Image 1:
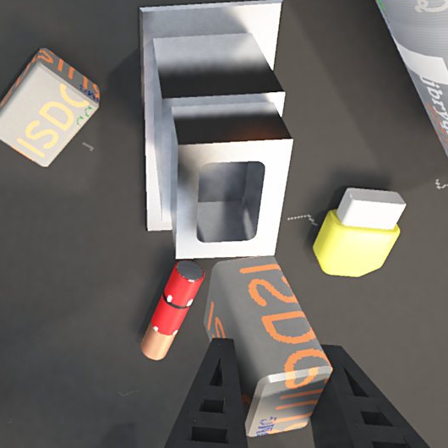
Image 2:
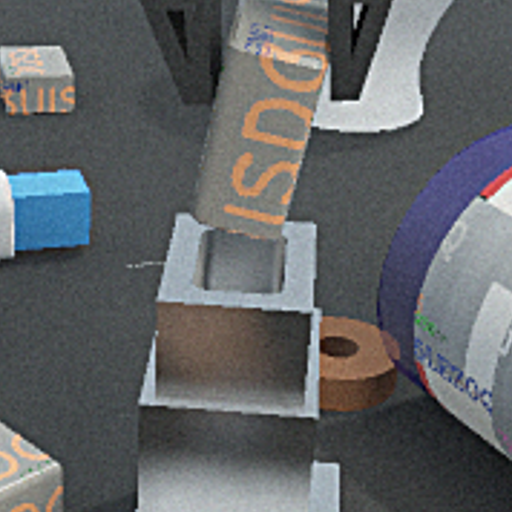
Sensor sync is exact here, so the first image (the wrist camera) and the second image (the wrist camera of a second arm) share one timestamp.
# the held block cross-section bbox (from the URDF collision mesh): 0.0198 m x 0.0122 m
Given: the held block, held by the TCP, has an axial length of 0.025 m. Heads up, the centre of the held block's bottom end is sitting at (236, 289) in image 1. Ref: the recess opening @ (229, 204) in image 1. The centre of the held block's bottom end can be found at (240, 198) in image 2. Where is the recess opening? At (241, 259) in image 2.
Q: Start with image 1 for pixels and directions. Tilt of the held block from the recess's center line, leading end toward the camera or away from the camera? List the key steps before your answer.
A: If it were straight, the held block would be seen about 47° from end-on
It's seen about 55° from end-on
Its rear end leans 55 - 47 = 8° away from the camera, so its leading end points toward the camera
=> toward
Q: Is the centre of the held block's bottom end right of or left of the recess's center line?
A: left
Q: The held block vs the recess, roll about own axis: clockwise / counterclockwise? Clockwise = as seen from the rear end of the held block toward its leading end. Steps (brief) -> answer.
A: Across its leading end, its midline runs from (210, 293) to (262, 285)
Matched to the recess, that would run from (210, 294) to (262, 285)
So it's rolled about 2° clockwise
=> clockwise
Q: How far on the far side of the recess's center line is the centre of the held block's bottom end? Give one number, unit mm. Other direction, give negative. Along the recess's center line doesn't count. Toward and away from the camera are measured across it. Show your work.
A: Image 1: leading end at (236, 289), recess at (229, 204)
Image 2: leading end at (240, 198), recess at (241, 259)
Let g be the gap along the axis, d the offset away from image 1's camera, and s the offset to the right in image 1
s ≈ -2.8 mm
In image 1 it looks 16.6 mm out along the axis: 0.62 g + 0.78 d + 0.02 s = 16.6
In image 2 it looks 8.2 mm out along the axis: 0.9 g - 0.43 d + 0.1 s = 8.2
Solving: g = 14.2 mm, d = 10.0 mm
=> +10.0
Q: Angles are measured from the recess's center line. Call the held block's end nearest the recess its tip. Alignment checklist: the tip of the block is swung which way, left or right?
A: left
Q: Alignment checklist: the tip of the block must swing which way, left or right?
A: right
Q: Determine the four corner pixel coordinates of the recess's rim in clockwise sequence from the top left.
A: (199, 163), (267, 159), (256, 240), (195, 243)
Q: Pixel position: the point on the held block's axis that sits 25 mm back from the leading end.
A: (286, 406)
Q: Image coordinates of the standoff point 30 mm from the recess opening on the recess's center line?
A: (259, 314)
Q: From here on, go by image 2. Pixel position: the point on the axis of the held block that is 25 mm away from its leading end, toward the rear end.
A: (285, 21)
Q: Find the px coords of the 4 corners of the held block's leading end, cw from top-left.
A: (210, 157), (284, 175), (273, 242), (193, 222)
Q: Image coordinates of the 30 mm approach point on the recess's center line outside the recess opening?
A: (253, 56)
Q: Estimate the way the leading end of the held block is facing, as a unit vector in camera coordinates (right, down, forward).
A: [-0.20, 0.75, 0.63]
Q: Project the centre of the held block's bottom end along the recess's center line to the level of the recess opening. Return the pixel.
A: (235, 292)
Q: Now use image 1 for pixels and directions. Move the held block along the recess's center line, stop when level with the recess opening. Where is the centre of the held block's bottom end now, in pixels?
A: (225, 242)
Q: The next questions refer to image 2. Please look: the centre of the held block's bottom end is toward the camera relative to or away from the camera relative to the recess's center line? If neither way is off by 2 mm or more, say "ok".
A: toward
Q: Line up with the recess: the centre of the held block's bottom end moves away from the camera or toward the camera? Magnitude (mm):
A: away, 10.4 mm
